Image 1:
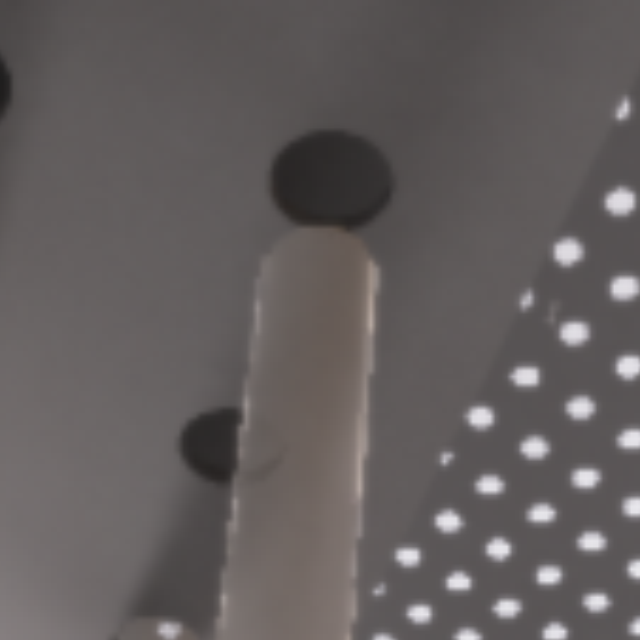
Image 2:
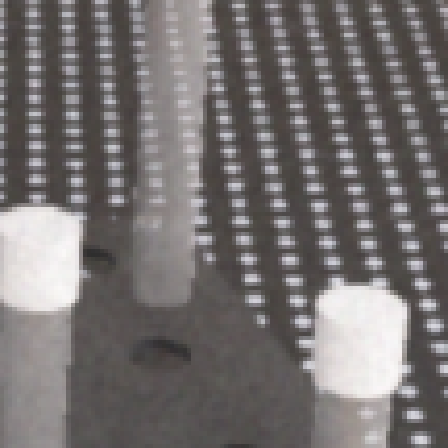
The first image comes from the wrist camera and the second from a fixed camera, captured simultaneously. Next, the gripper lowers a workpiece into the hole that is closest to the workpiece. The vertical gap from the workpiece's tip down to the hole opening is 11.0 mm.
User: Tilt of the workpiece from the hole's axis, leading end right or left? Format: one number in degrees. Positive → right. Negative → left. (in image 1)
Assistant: 0
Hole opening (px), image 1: x=330, y=183
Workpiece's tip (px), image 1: x=318, y=268
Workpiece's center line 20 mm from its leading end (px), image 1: x=302, y=440
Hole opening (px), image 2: x=158, y=354
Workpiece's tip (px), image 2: x=160, y=294
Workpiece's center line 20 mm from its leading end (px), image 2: x=167, y=181
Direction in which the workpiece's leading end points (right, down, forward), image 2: [-0.01, 0.92, 0.40]
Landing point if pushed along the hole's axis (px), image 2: x=156, y=354
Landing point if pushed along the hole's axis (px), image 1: x=327, y=183
